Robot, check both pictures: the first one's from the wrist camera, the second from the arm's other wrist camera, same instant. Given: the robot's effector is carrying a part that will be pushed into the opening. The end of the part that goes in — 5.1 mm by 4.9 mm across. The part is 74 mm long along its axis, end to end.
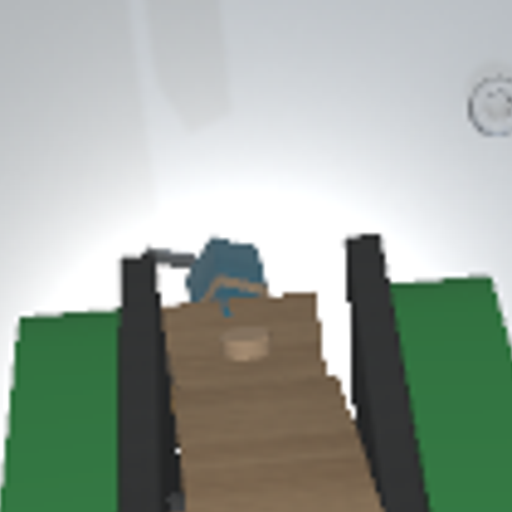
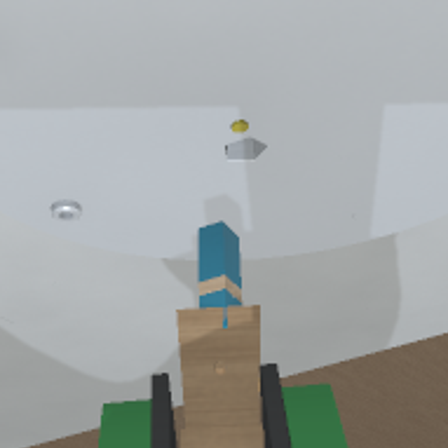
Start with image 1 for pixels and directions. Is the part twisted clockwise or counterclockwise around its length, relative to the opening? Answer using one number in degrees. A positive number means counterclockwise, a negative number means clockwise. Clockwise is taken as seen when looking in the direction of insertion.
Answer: -6

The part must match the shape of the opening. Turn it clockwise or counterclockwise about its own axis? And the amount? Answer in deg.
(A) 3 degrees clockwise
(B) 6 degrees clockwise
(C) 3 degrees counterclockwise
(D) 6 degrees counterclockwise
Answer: D

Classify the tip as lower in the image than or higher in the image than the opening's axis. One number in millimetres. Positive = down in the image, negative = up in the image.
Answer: 0

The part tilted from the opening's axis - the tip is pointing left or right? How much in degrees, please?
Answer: left, 4 degrees

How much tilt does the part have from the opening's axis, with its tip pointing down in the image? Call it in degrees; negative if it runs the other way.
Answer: -21

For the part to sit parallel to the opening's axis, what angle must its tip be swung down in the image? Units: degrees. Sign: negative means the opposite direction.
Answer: 21
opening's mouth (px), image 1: (166, 284)
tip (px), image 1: (226, 272)
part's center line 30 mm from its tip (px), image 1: (259, 439)
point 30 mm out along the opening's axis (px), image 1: (145, 244)
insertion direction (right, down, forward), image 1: [0.02, -0.08, 1.00]
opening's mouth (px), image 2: (245, 150)
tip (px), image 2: (216, 236)
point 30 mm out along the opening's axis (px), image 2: (264, 387)
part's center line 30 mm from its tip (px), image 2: (222, 440)
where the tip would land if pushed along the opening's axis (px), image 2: (210, 151)
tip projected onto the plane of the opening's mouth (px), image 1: (227, 284)

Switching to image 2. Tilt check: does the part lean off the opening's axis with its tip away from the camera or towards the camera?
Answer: away
